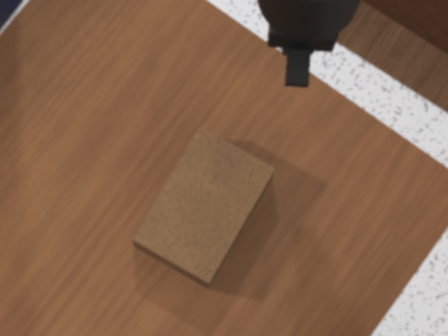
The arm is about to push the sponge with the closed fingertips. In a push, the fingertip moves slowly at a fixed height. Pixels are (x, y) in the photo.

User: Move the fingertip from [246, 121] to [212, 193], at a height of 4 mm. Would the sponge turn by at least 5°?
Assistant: No

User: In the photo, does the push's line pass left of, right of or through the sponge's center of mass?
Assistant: Through it

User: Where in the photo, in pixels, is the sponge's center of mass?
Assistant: [204, 207]

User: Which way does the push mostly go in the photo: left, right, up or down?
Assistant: down
